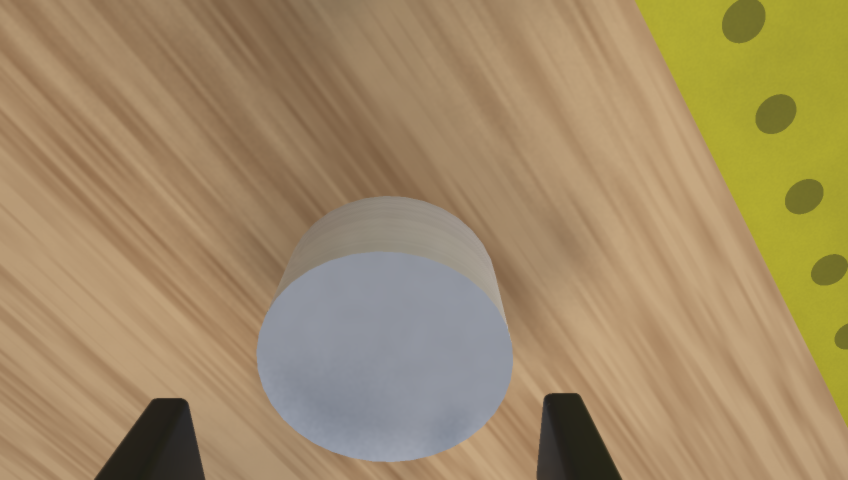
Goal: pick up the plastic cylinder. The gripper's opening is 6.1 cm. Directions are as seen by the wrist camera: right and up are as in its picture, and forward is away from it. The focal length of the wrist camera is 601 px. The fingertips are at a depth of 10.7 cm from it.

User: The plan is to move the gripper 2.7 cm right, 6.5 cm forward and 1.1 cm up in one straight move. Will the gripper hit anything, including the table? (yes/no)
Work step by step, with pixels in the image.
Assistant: Path of the gripper's tip: [368, 441] to [485, 327]
Height above the table: 8.5 cm to 2.2 cm
After 5.5 cm, a finger hits the plastic cylinder at [325, 314].
Answer: yes
